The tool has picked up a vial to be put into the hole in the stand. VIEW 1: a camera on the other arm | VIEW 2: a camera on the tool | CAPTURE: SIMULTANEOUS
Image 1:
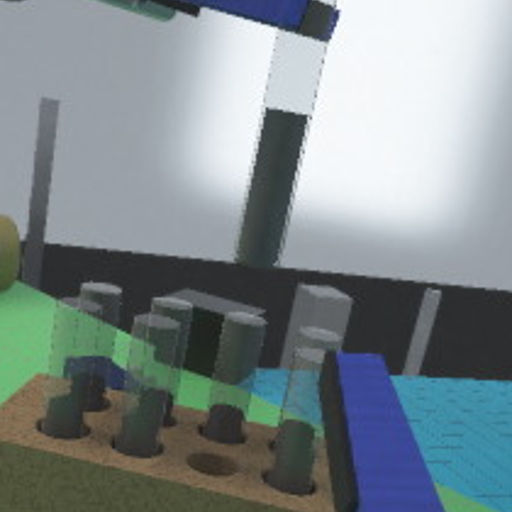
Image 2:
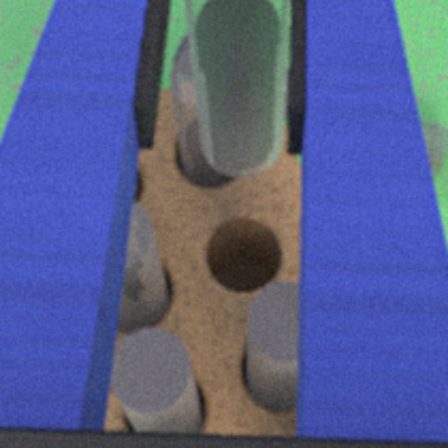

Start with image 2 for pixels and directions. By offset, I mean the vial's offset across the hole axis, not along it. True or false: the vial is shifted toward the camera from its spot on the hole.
False
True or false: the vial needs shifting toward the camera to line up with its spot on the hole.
True
